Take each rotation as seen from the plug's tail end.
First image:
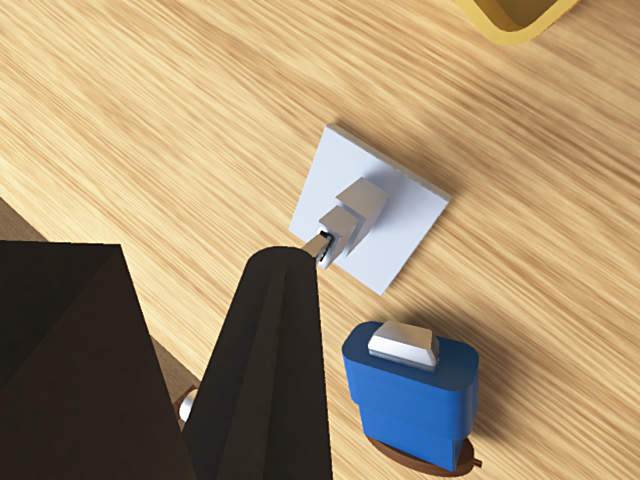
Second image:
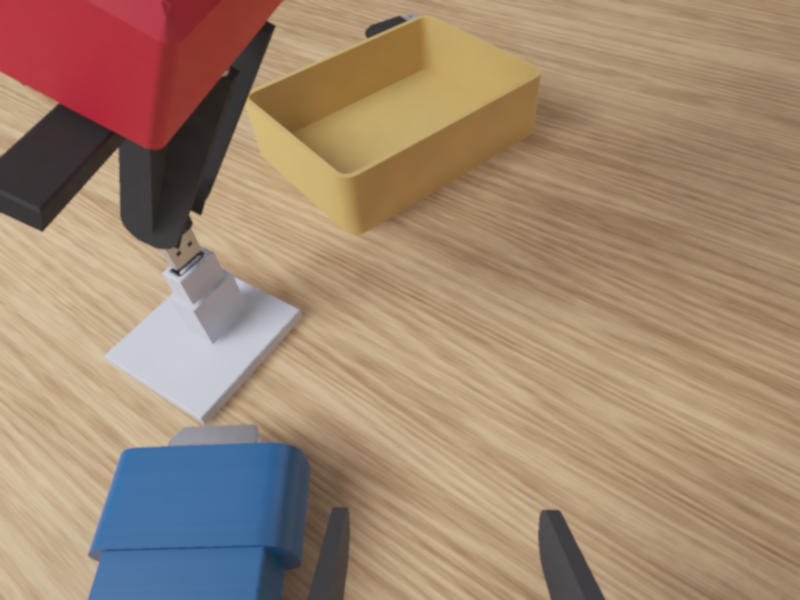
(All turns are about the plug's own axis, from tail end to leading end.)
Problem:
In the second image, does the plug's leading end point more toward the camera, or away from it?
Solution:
away

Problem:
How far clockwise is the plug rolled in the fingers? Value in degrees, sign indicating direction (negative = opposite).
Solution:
19

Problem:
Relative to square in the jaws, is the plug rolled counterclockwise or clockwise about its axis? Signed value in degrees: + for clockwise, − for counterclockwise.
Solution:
19
